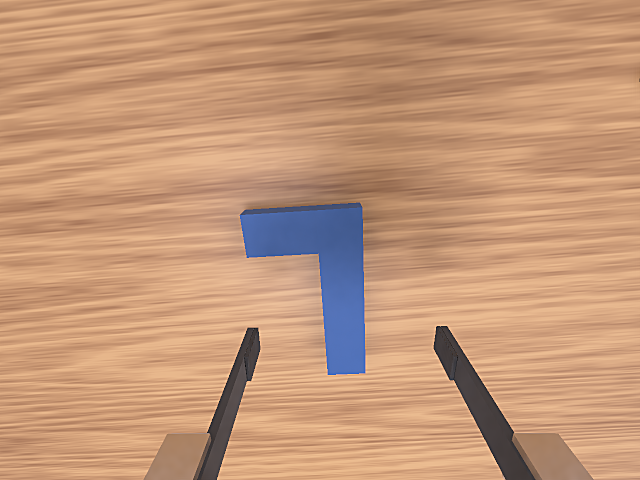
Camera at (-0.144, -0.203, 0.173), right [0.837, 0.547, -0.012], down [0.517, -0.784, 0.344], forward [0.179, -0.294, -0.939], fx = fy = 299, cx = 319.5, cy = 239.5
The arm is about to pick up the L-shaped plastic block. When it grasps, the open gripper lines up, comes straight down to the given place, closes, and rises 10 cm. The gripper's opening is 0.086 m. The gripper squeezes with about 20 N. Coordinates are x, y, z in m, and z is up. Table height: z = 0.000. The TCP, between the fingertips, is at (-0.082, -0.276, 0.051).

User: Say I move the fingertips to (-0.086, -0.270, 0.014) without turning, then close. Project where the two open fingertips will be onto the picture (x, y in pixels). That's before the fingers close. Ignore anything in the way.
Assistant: (271, 287) and (415, 286)

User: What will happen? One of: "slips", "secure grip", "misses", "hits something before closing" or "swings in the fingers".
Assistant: misses
